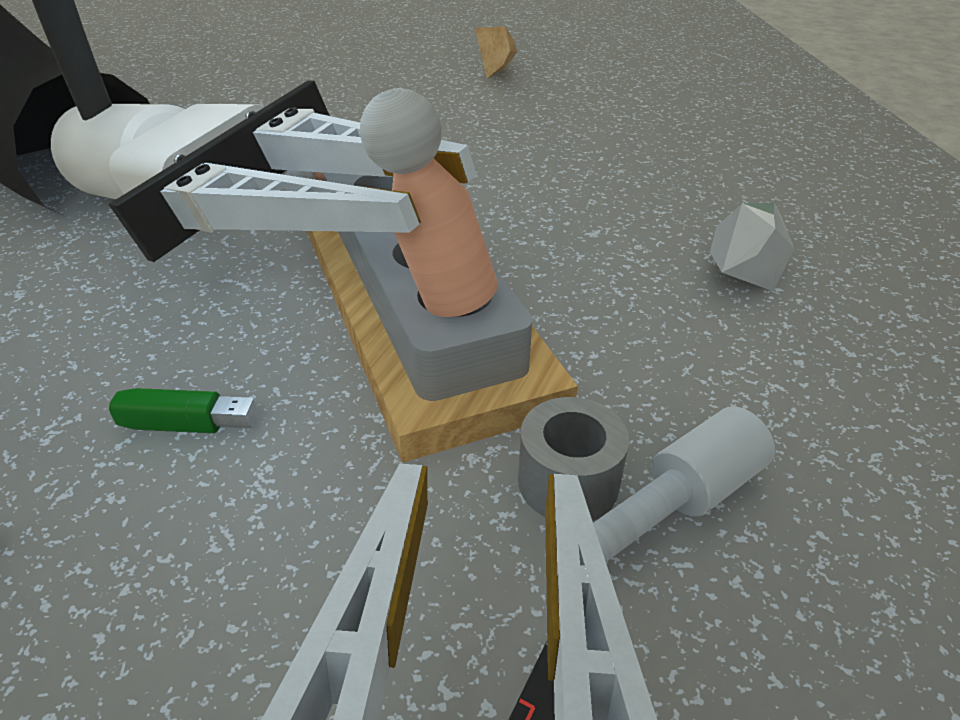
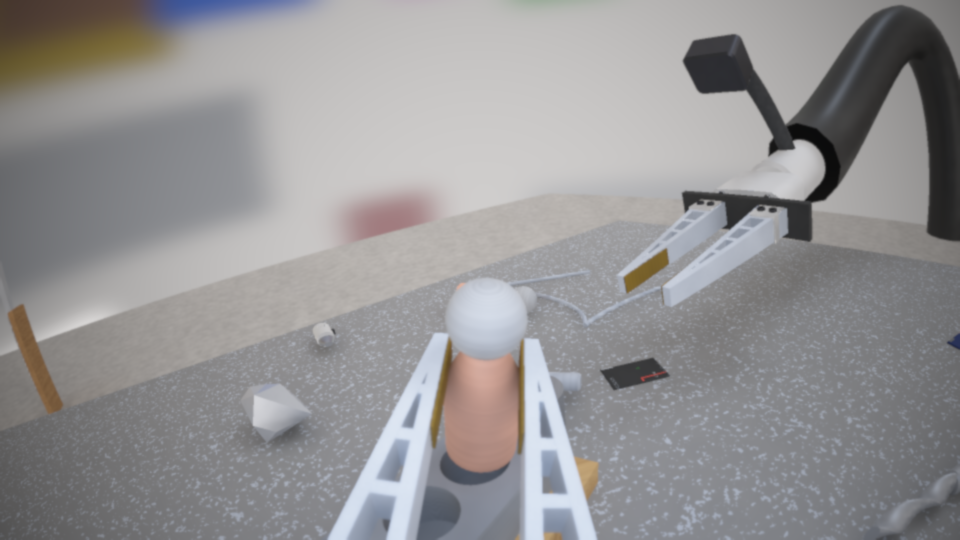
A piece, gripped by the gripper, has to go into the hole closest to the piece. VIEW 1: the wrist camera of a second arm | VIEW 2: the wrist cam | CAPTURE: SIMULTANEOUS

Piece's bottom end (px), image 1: [461, 293]
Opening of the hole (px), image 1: [454, 294]
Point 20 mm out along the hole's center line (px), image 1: [453, 242]
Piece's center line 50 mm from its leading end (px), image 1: [409, 154]
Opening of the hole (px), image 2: [474, 460]
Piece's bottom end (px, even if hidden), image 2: [480, 444]
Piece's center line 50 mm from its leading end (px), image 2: [485, 338]
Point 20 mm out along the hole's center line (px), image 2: [466, 416]
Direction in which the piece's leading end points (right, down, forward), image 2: [-0.03, 0.87, 0.50]
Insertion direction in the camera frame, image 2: [0.14, 0.95, 0.28]
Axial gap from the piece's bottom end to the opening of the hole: 4 mm
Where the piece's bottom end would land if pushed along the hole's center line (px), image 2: [482, 451]
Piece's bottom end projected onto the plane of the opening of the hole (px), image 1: [461, 302]
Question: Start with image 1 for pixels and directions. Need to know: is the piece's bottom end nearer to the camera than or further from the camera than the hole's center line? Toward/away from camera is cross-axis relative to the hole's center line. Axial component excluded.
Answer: Nearer
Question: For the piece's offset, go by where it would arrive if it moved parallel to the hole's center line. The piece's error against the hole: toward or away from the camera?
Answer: Toward
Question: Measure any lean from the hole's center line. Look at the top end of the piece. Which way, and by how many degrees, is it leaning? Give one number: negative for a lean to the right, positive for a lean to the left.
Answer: +16°
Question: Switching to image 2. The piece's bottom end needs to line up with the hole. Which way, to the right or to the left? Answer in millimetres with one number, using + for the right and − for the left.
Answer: -3
